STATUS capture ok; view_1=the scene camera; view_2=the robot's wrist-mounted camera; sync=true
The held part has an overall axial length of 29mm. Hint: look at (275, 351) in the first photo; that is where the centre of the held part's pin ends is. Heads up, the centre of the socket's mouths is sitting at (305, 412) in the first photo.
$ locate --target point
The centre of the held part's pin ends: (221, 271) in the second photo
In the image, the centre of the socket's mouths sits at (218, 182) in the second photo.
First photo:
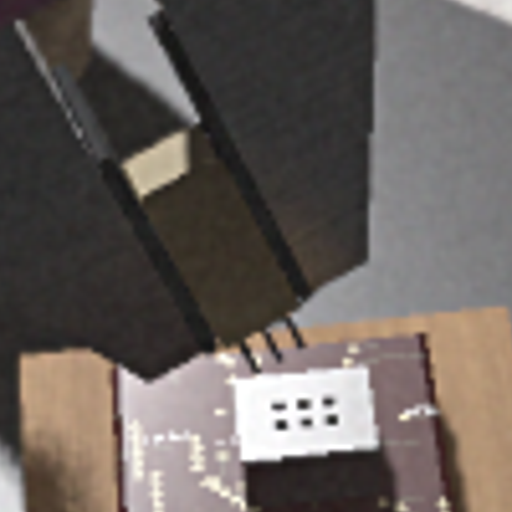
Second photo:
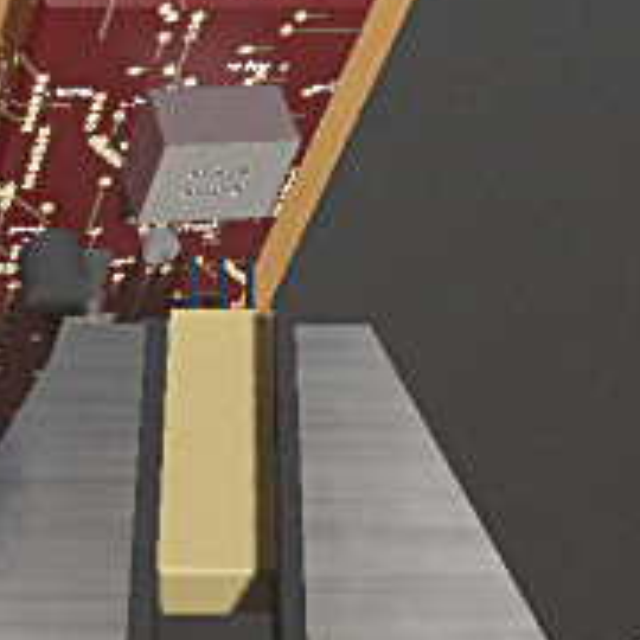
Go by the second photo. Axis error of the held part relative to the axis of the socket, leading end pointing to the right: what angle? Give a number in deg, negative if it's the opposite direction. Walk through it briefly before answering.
Leading end at (221, 271)
20 mm back along its center line: (218, 482)
If it were straight, that would be at (292, 481)
The difference has a component of 69.5 px to the left
At about 12.83 px/mm, that's 69.5 / 12.83 = 5.4 mm
Its tail end leans asin(5.4 / 20) = 16° that way, so its leading end points to the right
=> 16
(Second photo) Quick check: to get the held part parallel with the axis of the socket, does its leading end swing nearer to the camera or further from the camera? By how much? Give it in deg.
8° nearer
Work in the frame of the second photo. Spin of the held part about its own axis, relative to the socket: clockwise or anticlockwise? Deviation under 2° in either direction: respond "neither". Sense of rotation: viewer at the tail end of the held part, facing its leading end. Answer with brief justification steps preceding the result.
Across its leading end, its midline runs from (189, 270) to (254, 271)
Matched to the socket, that would run from (190, 265) to (252, 277)
So it's rolled about 15° anticlockwise
=> Anticlockwise
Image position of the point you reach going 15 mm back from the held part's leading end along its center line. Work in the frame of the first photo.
(221, 253)
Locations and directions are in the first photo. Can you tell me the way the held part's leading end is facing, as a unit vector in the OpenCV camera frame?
[0.31, 0.73, 0.61]
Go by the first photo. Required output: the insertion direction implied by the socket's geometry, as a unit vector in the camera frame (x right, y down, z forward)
[0.02, 0.80, 0.60]
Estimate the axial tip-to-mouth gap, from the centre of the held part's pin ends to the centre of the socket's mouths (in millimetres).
9.6
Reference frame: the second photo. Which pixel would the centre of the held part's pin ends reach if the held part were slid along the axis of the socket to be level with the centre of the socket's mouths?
(193, 186)
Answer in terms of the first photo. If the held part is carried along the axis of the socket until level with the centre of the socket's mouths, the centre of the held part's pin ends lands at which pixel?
(280, 418)
